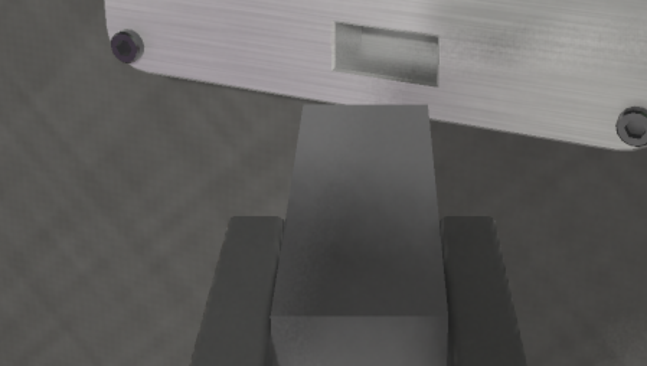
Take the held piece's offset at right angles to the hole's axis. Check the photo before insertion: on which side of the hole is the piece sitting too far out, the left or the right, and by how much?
The right, 7 mm

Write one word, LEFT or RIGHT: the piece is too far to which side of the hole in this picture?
RIGHT

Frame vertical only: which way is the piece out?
Toward the bottom

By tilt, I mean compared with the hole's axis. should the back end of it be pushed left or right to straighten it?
left

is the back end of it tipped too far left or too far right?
right

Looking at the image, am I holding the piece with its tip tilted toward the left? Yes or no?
Yes
